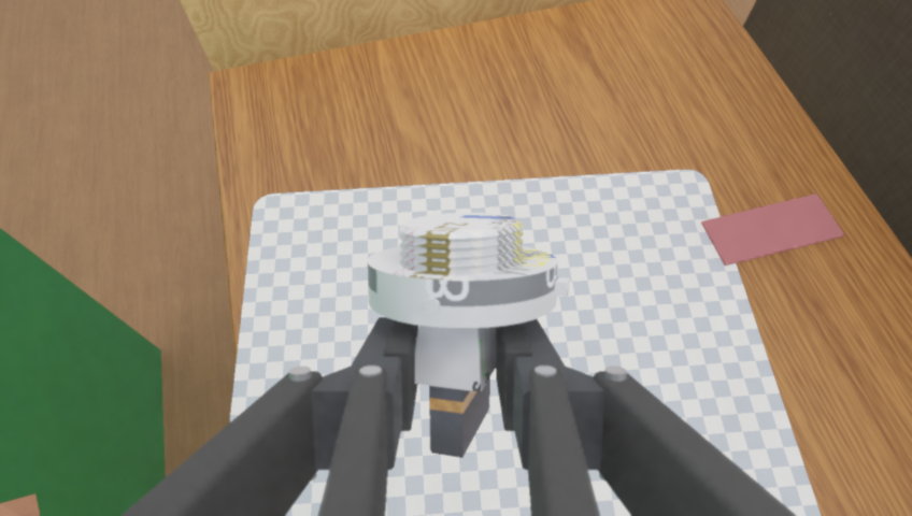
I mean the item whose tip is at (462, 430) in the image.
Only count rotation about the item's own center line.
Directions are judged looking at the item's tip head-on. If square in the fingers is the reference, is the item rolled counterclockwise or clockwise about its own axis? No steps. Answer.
Counterclockwise
